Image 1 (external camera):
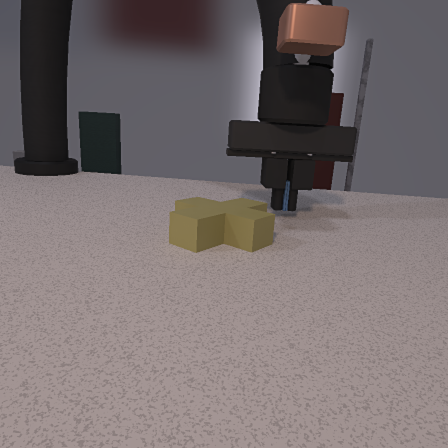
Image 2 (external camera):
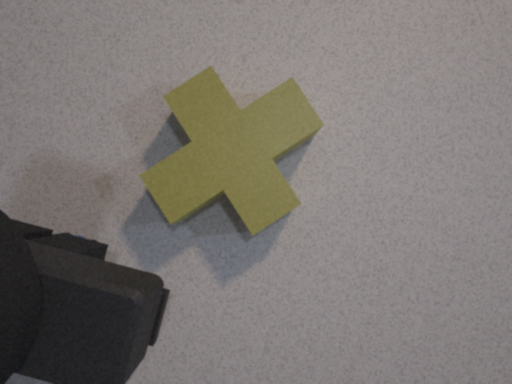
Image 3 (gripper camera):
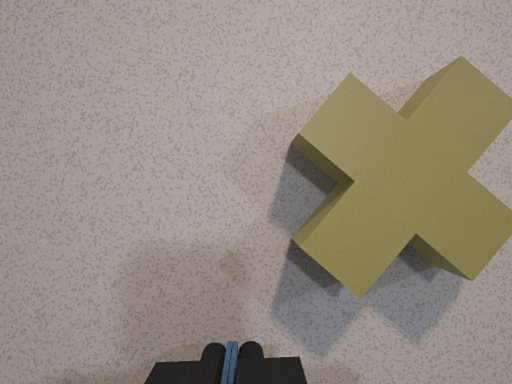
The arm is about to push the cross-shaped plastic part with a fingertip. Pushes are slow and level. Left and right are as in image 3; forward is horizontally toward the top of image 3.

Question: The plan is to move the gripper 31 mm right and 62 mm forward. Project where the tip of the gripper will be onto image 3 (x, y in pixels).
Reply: [313, 205]

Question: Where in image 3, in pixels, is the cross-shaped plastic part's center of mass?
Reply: [396, 178]

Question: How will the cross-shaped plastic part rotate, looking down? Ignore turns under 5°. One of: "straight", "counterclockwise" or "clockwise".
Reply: clockwise
